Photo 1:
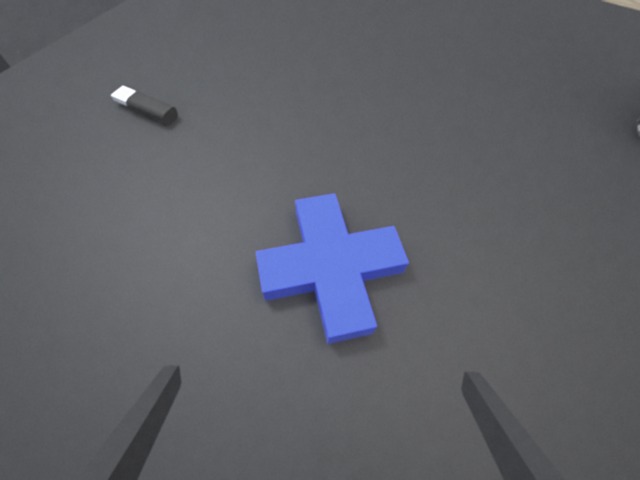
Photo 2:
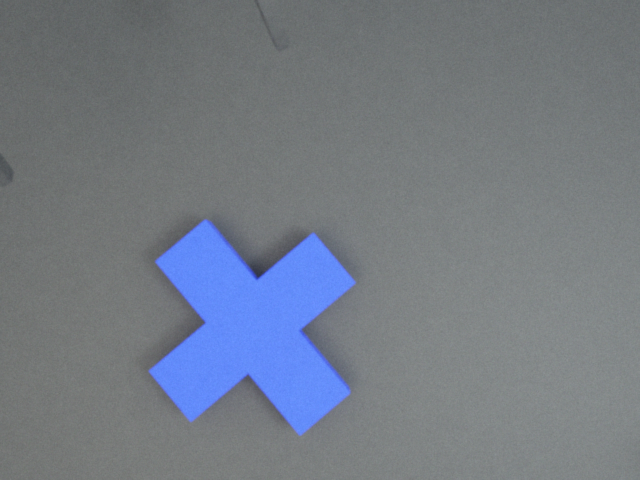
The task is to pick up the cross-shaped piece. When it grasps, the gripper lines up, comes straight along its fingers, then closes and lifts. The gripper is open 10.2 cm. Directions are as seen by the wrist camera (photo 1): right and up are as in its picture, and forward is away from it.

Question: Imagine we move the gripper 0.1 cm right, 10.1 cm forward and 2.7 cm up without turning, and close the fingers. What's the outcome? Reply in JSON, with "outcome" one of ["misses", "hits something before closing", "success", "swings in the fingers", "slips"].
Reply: {"outcome": "success"}
